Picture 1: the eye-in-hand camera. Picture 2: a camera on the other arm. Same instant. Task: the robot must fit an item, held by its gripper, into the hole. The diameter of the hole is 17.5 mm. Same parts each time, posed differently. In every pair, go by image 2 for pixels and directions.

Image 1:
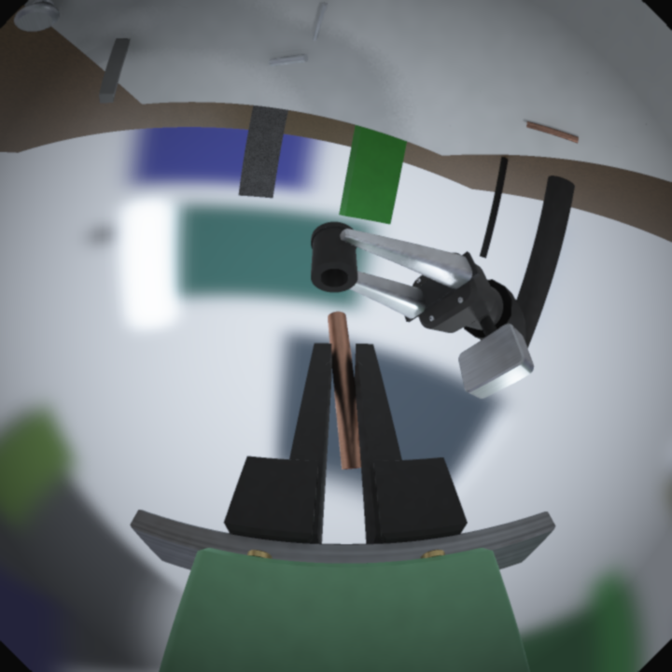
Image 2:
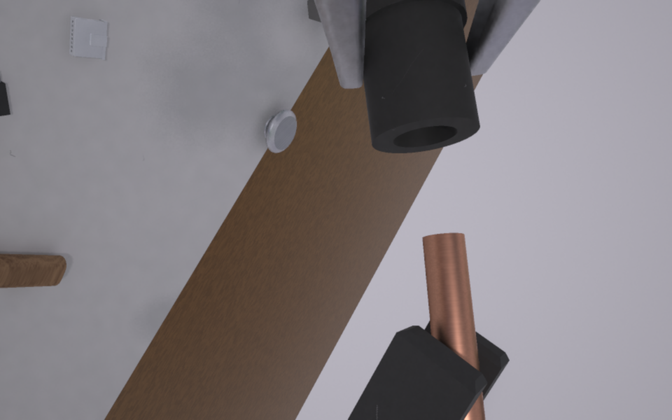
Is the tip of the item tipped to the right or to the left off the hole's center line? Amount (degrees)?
right, 2.7 degrees
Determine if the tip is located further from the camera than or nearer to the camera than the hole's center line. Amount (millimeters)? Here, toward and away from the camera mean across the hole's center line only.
nearer, 1.7 mm
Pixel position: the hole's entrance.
(424, 137)

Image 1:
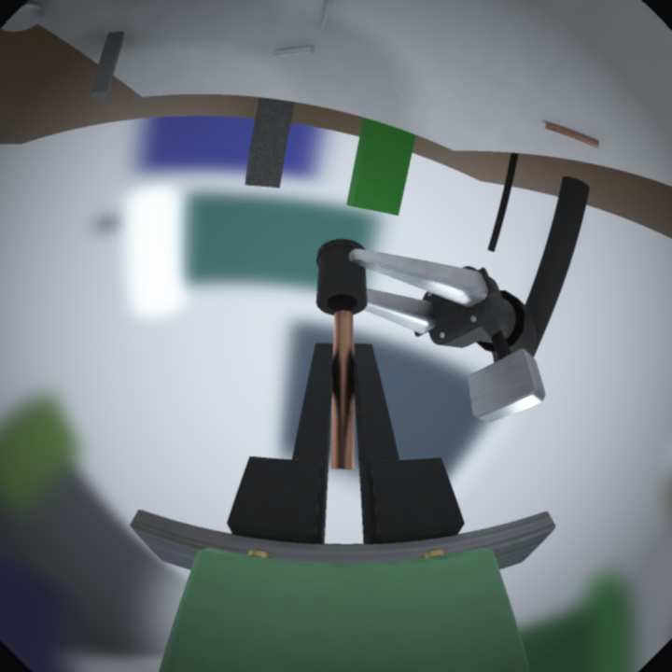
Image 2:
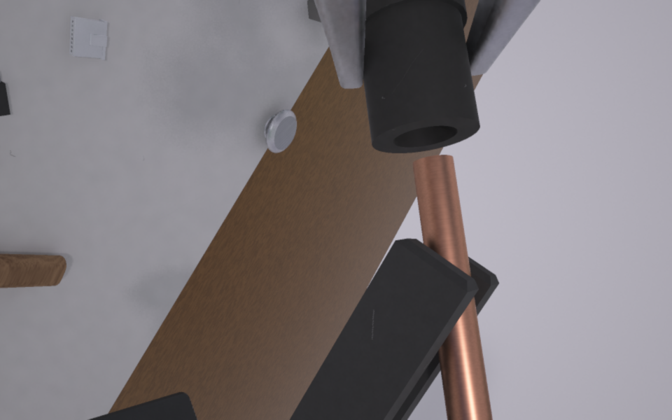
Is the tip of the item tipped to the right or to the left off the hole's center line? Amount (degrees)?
right, 0.5 degrees
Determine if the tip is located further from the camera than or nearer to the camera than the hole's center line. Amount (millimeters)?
nearer, 1.6 mm
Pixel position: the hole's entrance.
(424, 137)

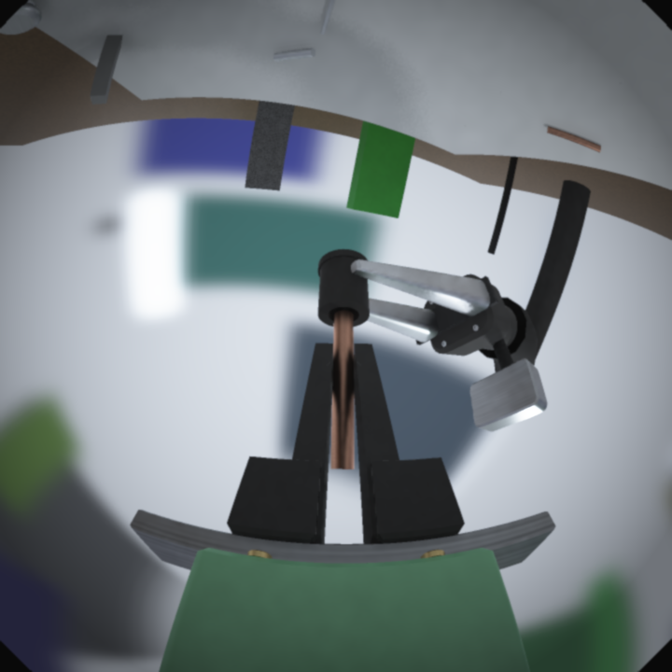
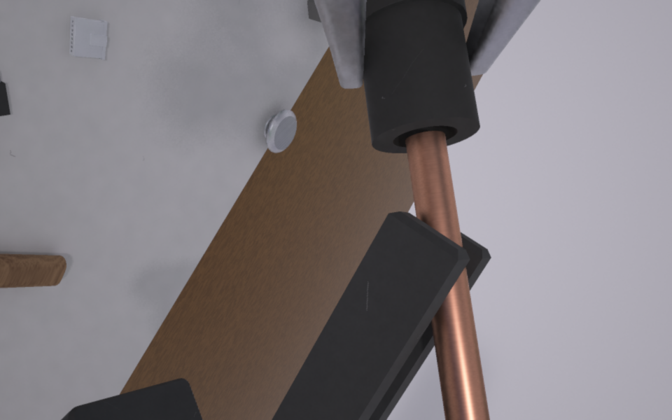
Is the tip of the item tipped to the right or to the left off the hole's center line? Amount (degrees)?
0.0 degrees
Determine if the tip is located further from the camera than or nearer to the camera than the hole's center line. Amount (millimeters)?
0.0 mm
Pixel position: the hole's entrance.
(424, 137)

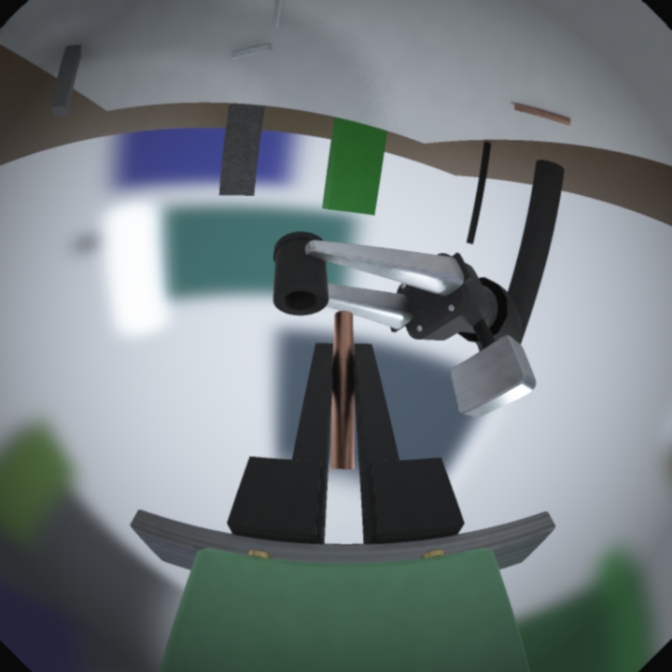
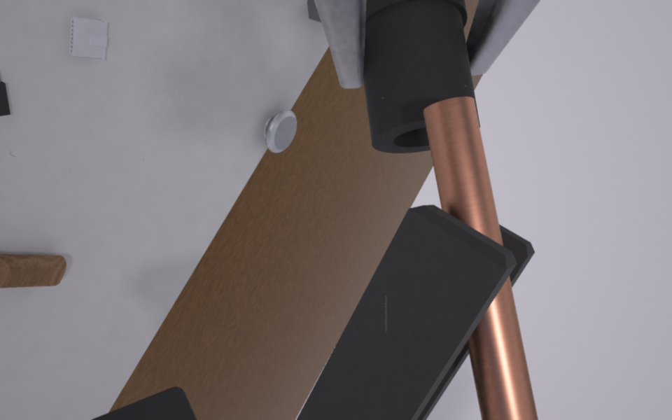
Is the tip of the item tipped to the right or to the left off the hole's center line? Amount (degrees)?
left, 2.0 degrees
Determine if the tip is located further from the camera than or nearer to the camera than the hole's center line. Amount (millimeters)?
nearer, 25.8 mm
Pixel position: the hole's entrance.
(424, 137)

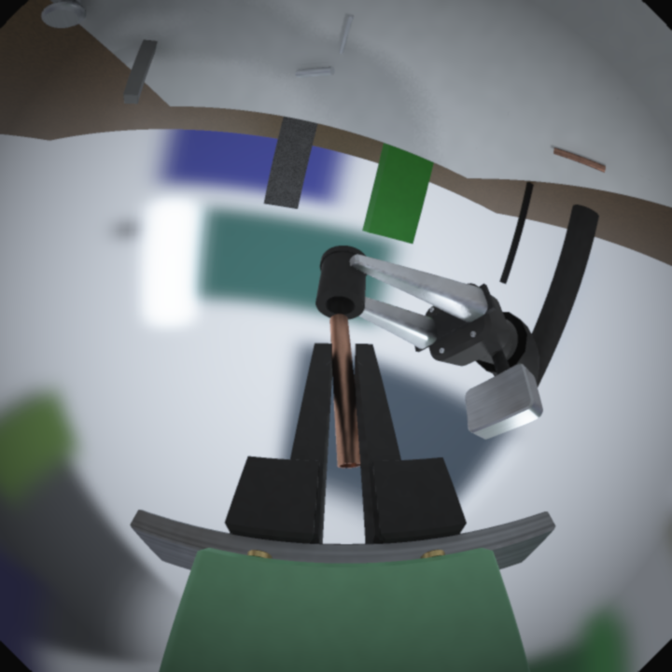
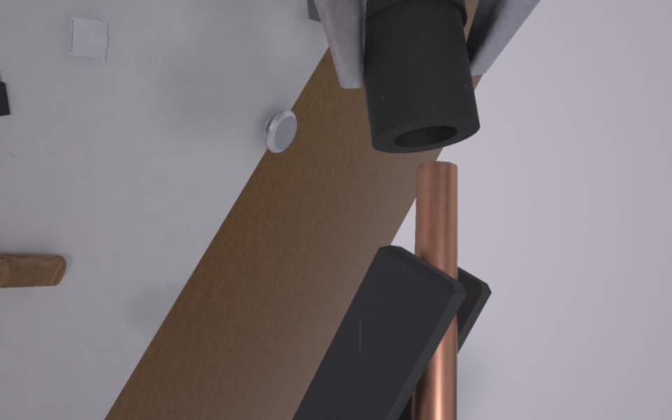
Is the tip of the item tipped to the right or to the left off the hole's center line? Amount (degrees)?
right, 8.8 degrees
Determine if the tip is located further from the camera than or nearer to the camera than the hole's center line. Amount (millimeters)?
nearer, 0.8 mm
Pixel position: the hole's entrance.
(424, 137)
